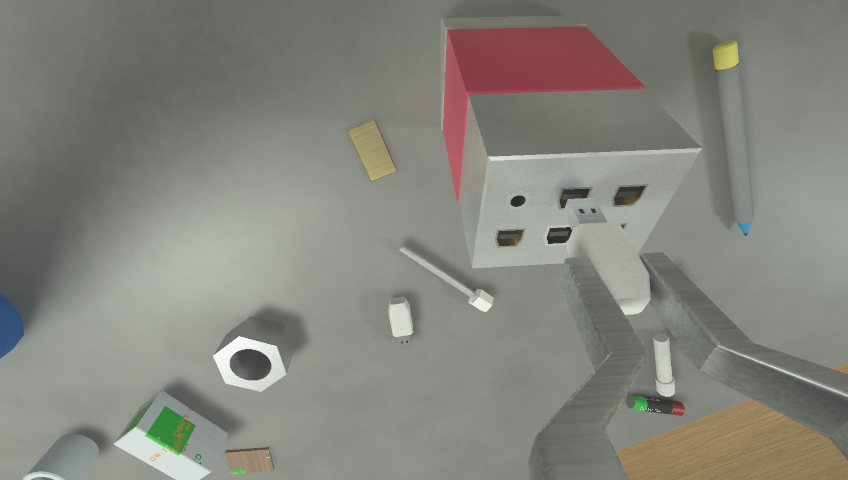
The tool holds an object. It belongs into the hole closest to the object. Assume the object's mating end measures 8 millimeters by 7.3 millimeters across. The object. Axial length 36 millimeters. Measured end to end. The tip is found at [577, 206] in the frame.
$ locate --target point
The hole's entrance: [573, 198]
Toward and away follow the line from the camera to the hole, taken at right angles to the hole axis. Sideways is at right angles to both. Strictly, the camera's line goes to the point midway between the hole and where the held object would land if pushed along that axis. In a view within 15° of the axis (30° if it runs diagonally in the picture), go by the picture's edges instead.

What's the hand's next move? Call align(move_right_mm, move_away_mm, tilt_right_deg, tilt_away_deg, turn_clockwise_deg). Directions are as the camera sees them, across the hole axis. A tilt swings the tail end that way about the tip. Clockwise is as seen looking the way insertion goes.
align(0.1, 0.1, 0, 0, 0)
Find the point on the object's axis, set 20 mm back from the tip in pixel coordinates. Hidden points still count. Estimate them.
[602, 256]
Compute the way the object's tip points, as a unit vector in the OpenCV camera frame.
[-0.08, -0.72, 0.69]
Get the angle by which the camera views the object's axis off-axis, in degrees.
49
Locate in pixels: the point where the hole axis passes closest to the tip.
[577, 206]
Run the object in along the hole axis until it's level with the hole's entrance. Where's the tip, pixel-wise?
[572, 198]
